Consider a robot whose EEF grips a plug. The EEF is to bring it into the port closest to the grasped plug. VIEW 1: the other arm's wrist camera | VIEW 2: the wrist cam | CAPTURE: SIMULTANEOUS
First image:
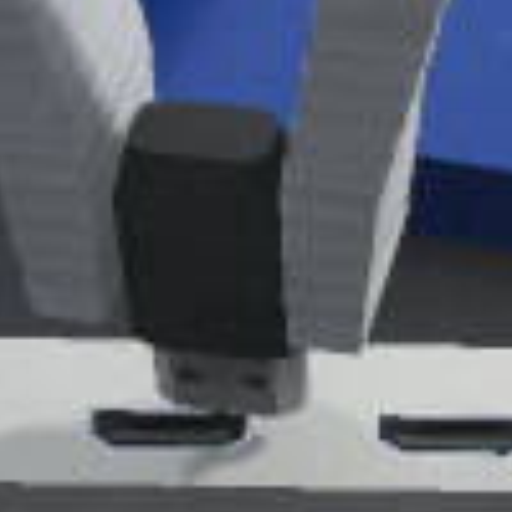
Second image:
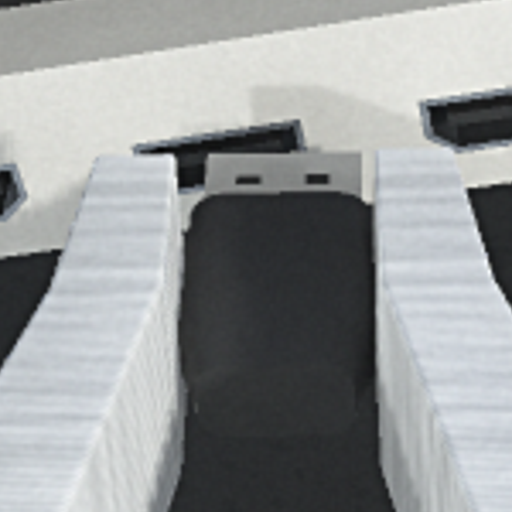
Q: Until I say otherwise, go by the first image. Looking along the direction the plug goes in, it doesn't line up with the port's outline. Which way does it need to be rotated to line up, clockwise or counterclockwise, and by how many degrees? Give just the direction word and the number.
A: counterclockwise 9
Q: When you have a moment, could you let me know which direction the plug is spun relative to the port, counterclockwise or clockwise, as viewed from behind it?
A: Clockwise
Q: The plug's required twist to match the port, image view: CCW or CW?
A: CCW
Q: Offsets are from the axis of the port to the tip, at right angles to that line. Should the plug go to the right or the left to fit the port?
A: It should go to the left.
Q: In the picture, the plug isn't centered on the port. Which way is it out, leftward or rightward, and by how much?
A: Rightward, 6.1 mm
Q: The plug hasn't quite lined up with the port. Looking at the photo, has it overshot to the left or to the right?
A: It has overshot to the right.
